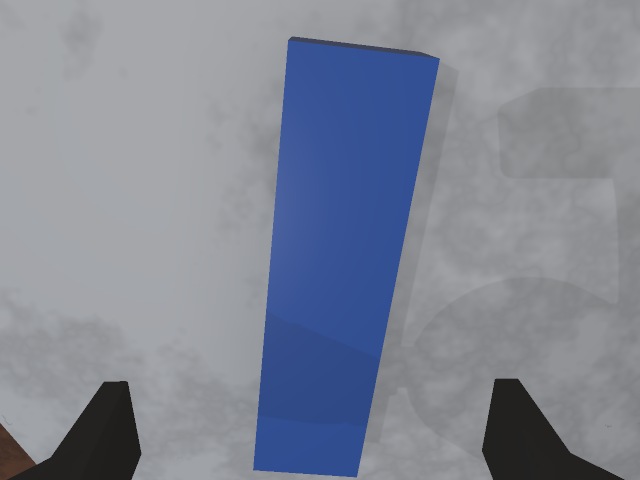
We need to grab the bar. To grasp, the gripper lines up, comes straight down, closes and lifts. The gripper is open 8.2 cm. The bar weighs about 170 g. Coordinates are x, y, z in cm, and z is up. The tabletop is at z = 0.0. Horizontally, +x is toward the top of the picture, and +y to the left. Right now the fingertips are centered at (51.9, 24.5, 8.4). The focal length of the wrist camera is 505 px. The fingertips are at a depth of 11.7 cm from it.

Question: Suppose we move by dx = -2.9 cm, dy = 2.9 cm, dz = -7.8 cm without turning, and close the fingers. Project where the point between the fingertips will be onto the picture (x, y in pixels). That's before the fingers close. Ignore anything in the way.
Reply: (239, 331)

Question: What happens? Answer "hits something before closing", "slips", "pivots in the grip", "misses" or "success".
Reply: hits something before closing

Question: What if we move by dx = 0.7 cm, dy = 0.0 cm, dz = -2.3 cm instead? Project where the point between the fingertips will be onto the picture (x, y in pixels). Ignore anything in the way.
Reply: (312, 333)

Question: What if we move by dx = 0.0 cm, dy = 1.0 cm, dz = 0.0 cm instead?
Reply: (269, 418)

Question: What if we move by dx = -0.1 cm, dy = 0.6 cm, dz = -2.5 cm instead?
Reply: (290, 353)

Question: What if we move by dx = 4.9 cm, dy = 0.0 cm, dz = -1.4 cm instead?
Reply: (311, 199)

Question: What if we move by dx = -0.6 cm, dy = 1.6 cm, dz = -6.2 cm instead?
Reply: (266, 302)

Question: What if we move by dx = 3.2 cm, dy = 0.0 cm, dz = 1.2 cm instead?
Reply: (311, 329)

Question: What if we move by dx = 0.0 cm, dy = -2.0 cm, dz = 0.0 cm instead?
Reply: (399, 417)
